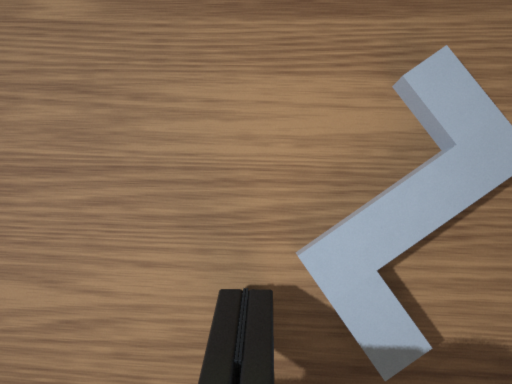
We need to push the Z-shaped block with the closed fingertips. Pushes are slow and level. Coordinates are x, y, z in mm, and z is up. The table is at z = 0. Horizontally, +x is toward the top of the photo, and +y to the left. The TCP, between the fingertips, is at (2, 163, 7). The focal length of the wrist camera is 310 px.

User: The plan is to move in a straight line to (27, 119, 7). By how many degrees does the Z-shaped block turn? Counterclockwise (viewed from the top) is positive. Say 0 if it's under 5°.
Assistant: 0

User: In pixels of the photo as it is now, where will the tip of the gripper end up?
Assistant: (352, 244)

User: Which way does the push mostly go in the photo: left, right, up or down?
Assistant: right

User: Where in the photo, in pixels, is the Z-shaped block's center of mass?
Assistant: (410, 207)

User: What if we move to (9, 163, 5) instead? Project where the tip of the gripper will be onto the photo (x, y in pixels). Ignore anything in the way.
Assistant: (247, 287)

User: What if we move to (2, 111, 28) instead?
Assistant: (396, 326)

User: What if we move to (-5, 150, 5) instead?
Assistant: (279, 323)
